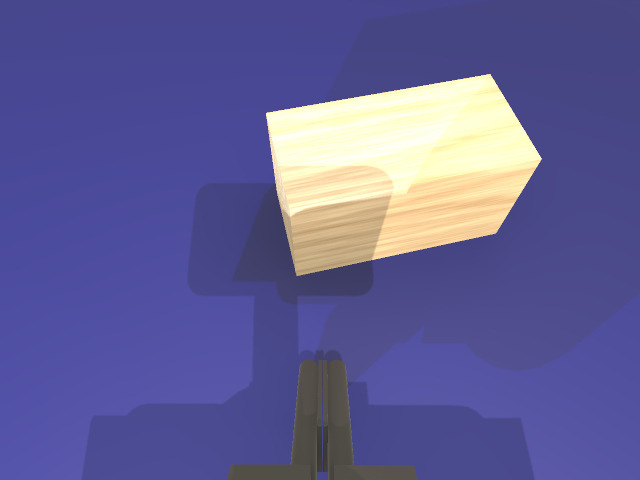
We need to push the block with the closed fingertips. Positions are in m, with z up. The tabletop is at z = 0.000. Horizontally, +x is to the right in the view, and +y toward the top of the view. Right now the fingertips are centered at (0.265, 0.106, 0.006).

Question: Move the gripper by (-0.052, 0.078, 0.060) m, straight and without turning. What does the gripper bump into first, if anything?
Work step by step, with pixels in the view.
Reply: Path of the gripper's tip: (322, 379) to (134, 43)
Height above the table: 0.006 m to 0.066 m
Nothing is in the way.
Answer: Nothing
